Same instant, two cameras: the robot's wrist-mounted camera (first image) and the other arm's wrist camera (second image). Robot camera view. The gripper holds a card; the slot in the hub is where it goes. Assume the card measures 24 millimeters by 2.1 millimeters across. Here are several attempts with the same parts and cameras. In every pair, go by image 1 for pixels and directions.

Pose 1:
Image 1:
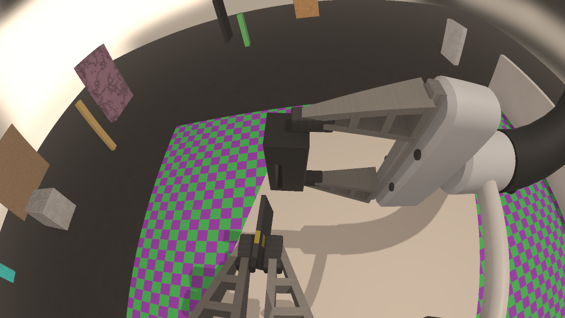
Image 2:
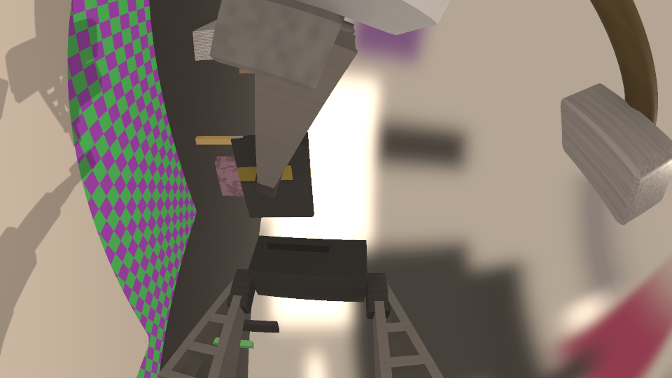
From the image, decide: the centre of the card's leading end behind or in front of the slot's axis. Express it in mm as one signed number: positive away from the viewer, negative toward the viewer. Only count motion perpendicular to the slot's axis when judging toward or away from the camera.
+5.3
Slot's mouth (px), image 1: [279, 177]
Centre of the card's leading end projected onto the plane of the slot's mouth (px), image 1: [270, 181]

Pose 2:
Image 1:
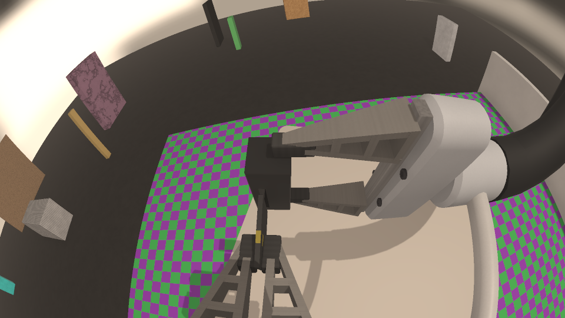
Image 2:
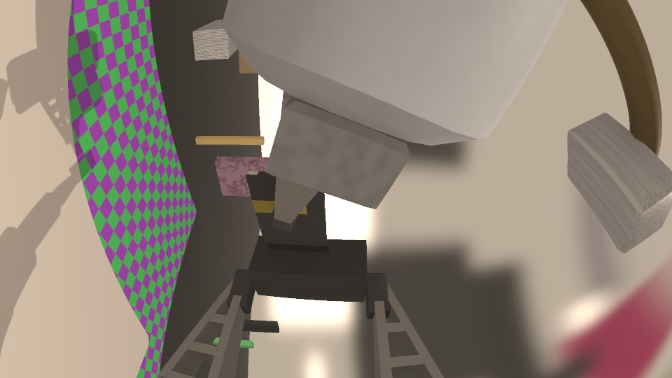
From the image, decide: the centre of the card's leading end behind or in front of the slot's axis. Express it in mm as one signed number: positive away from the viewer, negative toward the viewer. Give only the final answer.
+0.3
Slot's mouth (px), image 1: [264, 199]
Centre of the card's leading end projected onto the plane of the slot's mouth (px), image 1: [263, 199]

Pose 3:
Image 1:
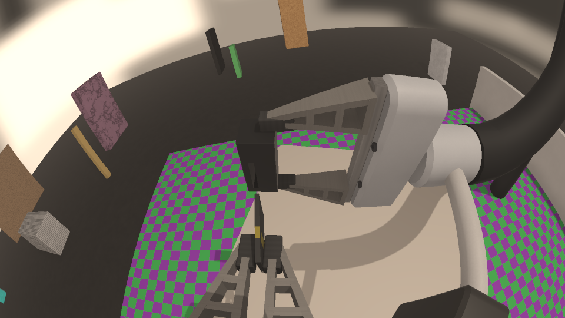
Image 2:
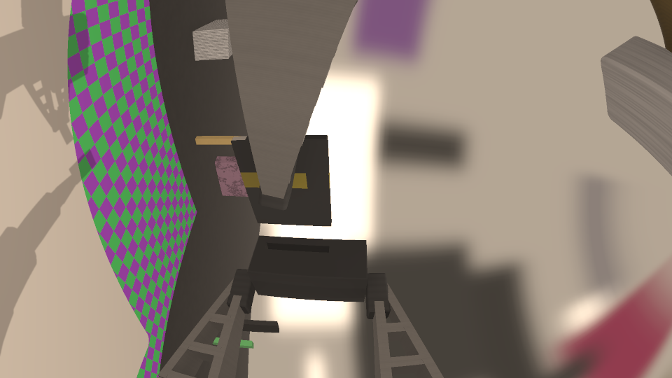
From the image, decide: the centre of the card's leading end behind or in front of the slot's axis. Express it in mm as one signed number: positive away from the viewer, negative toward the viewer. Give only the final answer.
-3.0
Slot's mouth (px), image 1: [253, 176]
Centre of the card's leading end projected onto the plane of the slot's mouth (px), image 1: [262, 174]

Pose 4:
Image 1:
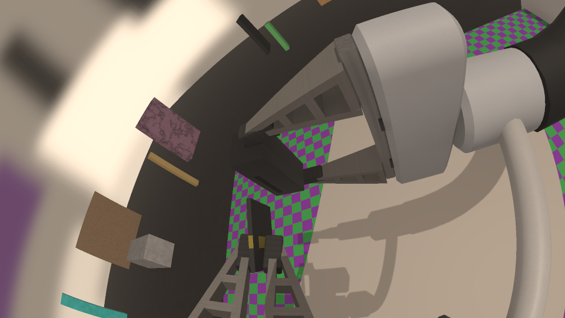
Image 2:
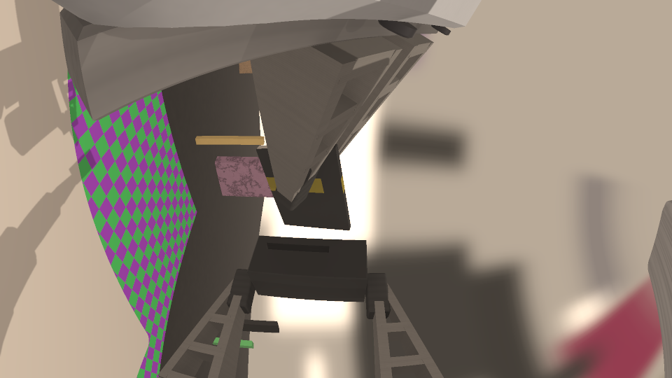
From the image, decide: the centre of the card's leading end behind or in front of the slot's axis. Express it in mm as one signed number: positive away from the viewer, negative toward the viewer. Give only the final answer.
-7.0
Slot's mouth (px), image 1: [269, 185]
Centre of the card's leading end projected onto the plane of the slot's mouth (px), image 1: [260, 179]

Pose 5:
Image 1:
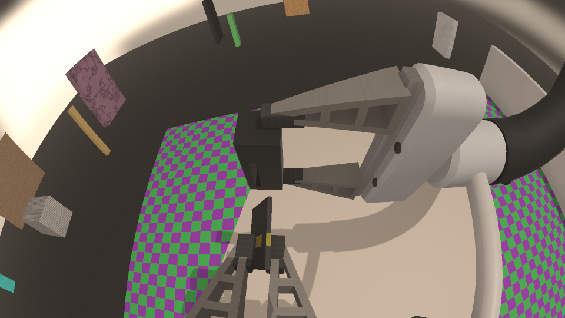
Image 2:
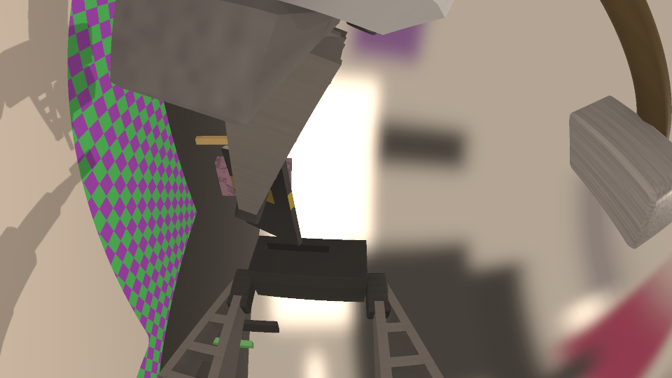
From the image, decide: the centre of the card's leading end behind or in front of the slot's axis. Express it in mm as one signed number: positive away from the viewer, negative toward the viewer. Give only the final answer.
+6.3
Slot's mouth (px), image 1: [255, 176]
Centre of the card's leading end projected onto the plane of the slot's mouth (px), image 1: [262, 182]

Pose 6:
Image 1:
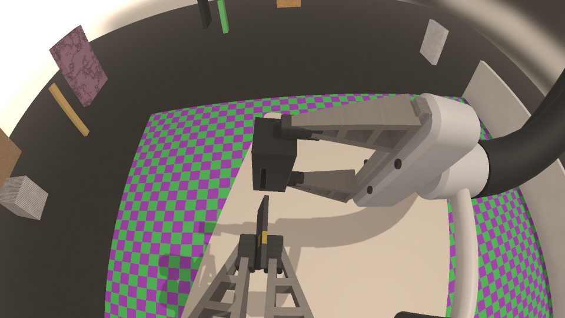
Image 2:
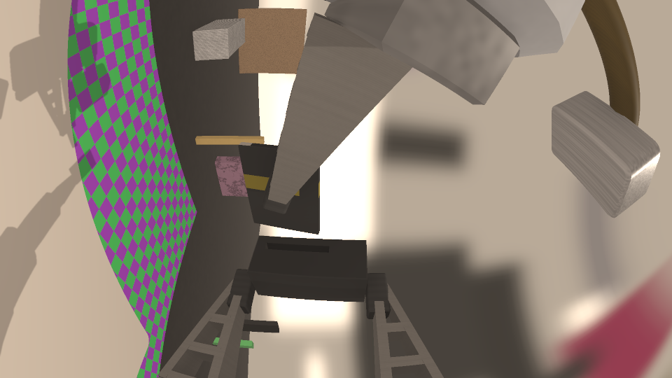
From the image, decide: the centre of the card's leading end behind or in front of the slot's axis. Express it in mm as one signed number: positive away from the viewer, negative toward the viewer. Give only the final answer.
+2.3
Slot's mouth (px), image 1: [263, 179]
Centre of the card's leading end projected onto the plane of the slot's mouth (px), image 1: [264, 181]
